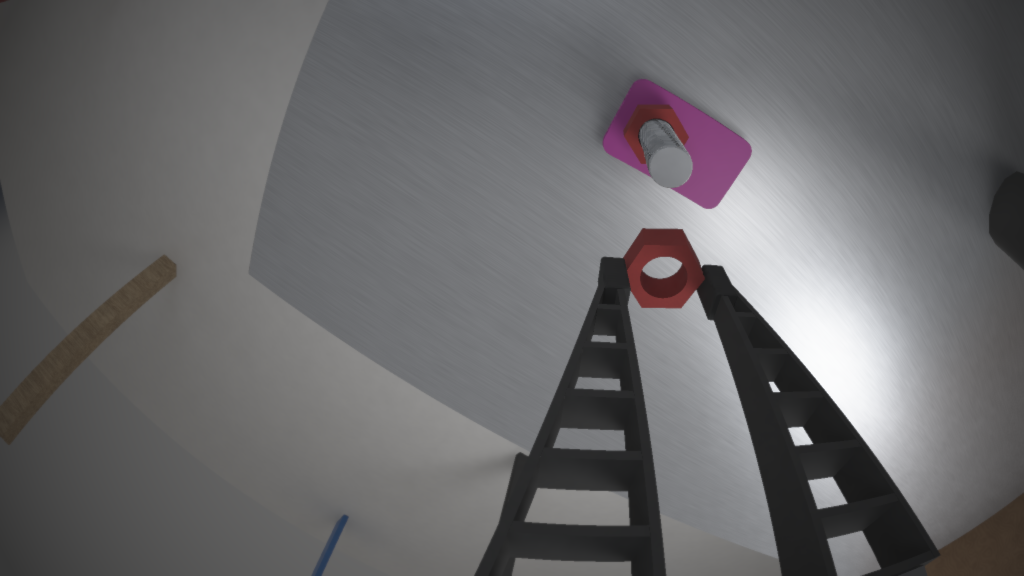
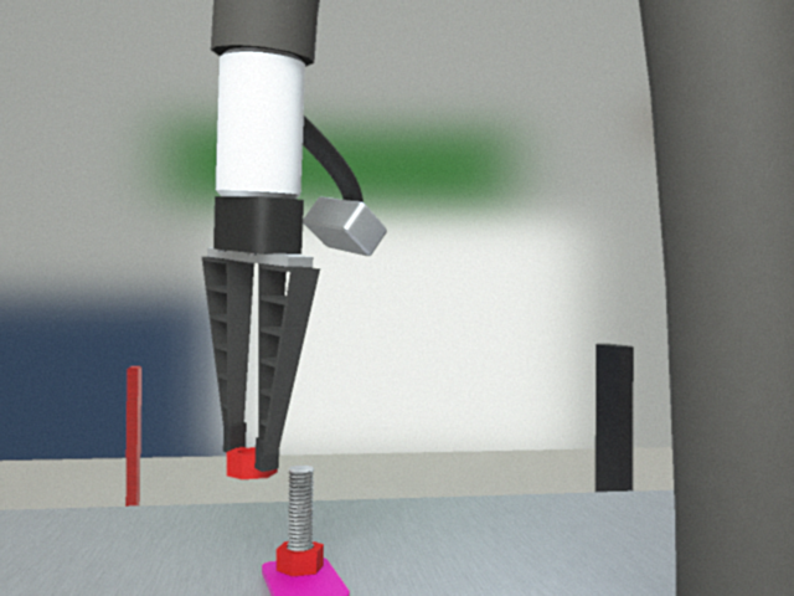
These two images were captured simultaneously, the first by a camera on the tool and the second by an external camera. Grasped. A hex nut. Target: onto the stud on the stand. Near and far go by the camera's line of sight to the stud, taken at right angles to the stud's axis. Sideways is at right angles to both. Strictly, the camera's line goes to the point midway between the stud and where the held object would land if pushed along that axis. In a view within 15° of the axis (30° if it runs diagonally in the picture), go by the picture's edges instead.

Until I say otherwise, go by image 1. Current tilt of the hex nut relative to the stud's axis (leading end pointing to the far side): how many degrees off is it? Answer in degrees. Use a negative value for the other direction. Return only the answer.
+0.2
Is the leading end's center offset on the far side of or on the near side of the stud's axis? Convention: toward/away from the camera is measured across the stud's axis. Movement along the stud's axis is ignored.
Far side
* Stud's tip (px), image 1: (670, 167)
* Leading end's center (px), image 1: (660, 259)
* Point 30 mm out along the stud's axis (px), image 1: (684, 199)
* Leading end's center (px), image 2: (252, 474)
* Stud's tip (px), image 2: (301, 467)
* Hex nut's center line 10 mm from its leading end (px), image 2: (252, 457)
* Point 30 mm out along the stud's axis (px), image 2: (301, 418)
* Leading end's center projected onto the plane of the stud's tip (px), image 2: (252, 476)
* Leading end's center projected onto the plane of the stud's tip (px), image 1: (660, 257)
